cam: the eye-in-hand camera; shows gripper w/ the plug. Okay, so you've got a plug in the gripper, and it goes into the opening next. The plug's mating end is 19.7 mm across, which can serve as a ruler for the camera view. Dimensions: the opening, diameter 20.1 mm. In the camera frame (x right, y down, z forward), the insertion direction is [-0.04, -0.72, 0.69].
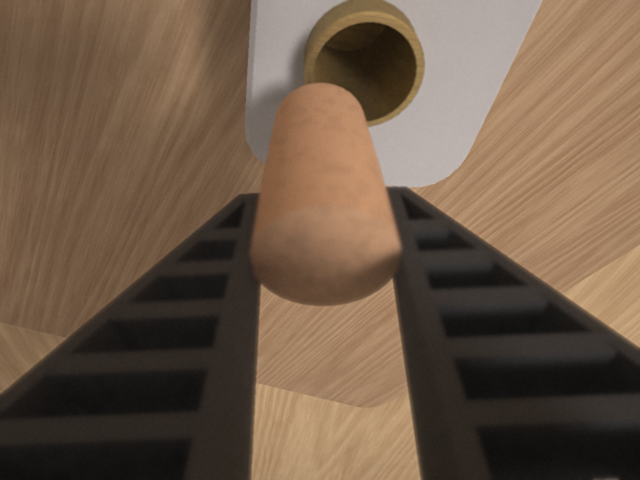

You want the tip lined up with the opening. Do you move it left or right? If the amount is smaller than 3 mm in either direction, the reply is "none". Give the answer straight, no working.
right

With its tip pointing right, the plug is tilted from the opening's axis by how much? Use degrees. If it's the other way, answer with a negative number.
1

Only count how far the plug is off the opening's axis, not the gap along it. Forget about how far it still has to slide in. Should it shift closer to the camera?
Yes
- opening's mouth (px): (364, 76)
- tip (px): (319, 125)
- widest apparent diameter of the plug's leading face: 90 px
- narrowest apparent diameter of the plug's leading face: 79 px
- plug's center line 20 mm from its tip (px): (322, 192)
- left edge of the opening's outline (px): (313, 85)
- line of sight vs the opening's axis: 27°
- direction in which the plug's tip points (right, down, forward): [-0.02, -0.72, 0.69]
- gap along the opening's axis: 6 mm
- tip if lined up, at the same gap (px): (368, 92)
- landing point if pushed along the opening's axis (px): (318, 108)
